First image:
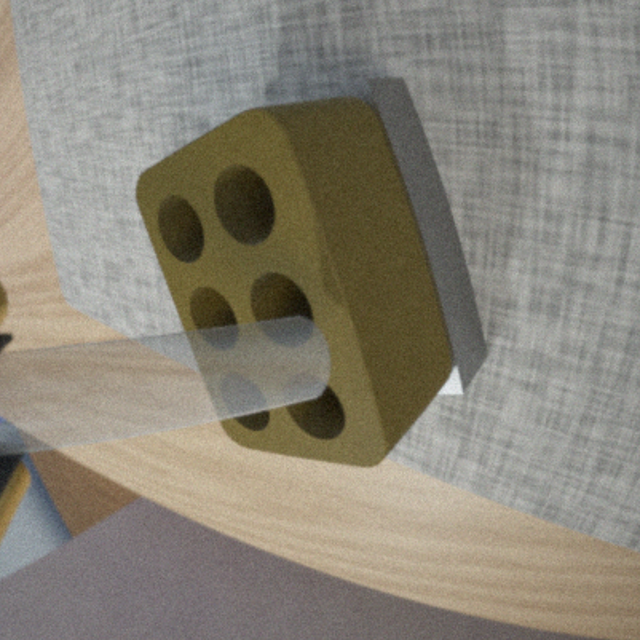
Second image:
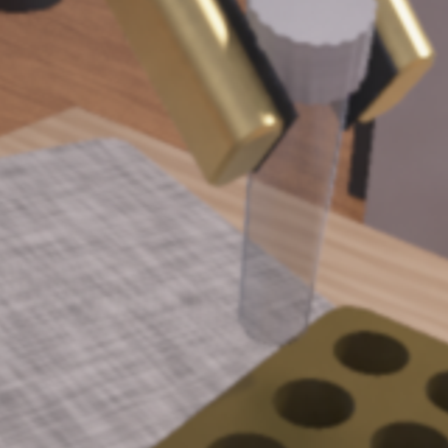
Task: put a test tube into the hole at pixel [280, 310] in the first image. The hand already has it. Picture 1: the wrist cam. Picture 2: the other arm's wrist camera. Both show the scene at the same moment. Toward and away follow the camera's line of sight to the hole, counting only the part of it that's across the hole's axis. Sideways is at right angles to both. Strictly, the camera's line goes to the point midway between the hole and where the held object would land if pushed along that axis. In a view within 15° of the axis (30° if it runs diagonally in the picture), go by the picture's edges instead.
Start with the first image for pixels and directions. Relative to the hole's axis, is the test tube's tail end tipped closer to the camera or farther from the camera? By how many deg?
Farther, 7 deg
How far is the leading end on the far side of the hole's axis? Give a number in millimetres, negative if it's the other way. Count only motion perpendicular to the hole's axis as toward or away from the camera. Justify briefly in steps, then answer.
The first image: leading end at [307, 357], hole at [280, 310]
The second image: leading end at [273, 318], hole at [314, 402]
Let g be the gap along the axis, d the offset away from the first image's camera, and s the offset downward in the first image
s ≈ 11.9 mm
In the first image it looks 0.0 mm out along the axis: 0.73 g + 0.68 d - 0.05 s = 0.0
In the second image it looks -11.5 mm across the axis (right is positive): 0.99 d + 0.16 s = -11.5
Solving: g = 13.4 mm, d = -13.5 mm
Final answer: -13.5
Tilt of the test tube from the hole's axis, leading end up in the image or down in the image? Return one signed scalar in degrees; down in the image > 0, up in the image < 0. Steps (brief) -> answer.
Leading end at [307, 357]
50 mm back along its center line: [56, 397]
If it were straight, that would be at [101, 494]
The difference has a component of 108.9 px up in the image
At about 6.3 px/mm, that's 108.9 / 6.3 = 17.3 mm
Its tail end leans asin(17.3 / 50) = 20° that way, so its leading end points down in the image
Final answer: +20
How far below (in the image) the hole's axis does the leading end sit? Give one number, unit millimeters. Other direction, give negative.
+11.9
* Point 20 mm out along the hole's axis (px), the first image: [222, 345]
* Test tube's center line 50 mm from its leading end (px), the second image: [291, 166]
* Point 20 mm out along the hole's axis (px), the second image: [320, 331]
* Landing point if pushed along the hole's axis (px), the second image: [271, 364]
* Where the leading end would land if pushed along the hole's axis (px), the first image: [342, 330]
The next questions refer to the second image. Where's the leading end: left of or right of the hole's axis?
Left
